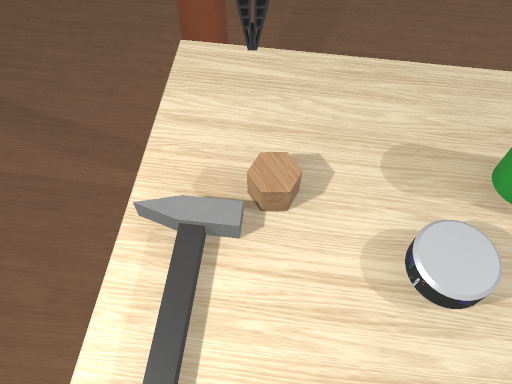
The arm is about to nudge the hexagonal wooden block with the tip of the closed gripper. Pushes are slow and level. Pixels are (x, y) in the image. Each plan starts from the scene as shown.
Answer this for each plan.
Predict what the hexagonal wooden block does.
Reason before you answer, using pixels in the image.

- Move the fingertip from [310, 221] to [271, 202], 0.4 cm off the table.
Center of mass: [273, 182]
Looking along the push, its line passes 1.6 cm left of the center of mass.
Pushing on the left turns it clockwise.
Answer: It slides, and turns clockwise by about 35° (seen from above).

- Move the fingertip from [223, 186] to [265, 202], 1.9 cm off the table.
Center of mass: [273, 182]
Looking along the push, its line passes 2.7 cm right of the center of mass.
Pushing on the right turns it counterclockwise.
Answer: It slides, and turns counterclockwise by about 25° (seen from above).

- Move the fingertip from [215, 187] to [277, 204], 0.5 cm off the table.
Center of mass: [273, 182]
Looking along the push, its line passes 1.8 cm right of the center of mass.
Pushing on the right turns it counterclockwise.
Answer: It slides, and turns counterclockwise by about 40° (seen from above).
